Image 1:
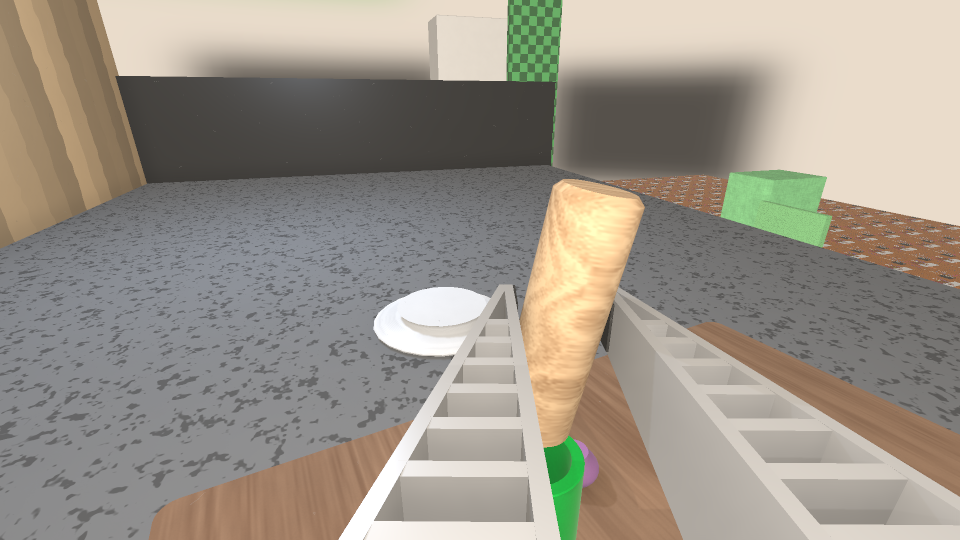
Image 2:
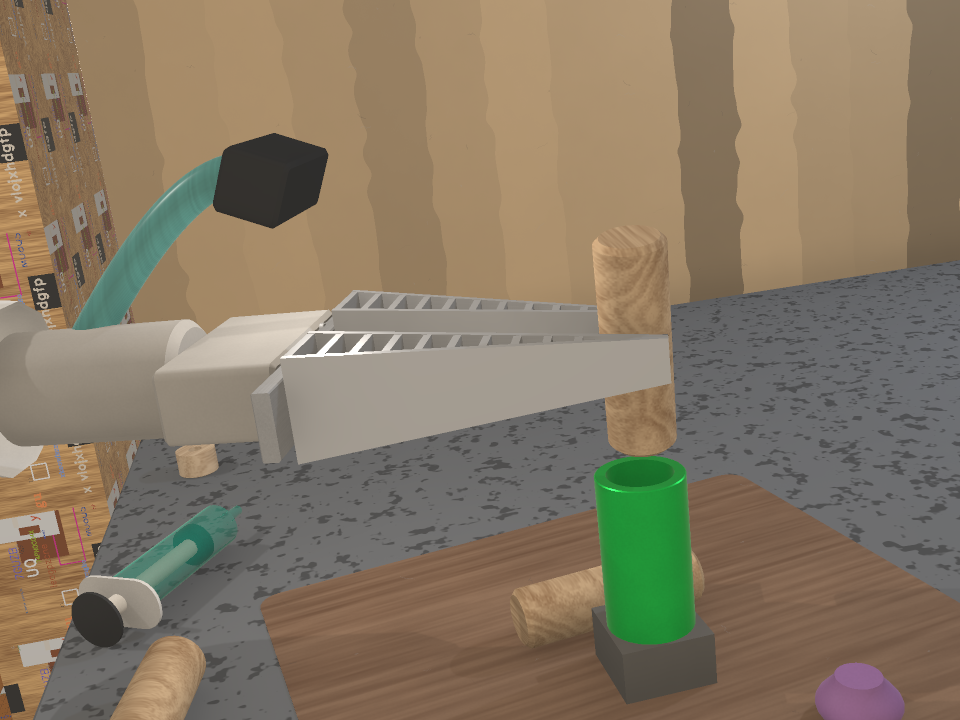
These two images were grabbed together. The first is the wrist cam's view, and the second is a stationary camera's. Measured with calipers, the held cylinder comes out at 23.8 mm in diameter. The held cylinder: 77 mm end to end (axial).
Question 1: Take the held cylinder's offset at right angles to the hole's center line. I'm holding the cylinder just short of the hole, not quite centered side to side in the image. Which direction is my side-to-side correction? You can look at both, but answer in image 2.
Leftward.
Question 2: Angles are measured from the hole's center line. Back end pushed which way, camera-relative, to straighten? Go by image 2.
Away from the camera.
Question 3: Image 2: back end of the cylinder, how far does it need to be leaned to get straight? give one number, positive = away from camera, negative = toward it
+10.8°
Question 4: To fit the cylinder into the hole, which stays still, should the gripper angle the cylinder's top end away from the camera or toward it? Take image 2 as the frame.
Angle the top end 10.8 degrees away from the camera.
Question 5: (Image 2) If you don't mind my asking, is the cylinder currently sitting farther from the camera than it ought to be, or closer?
farther
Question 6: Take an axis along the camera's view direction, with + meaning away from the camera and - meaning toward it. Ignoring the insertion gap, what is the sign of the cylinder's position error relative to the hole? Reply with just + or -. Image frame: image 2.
+
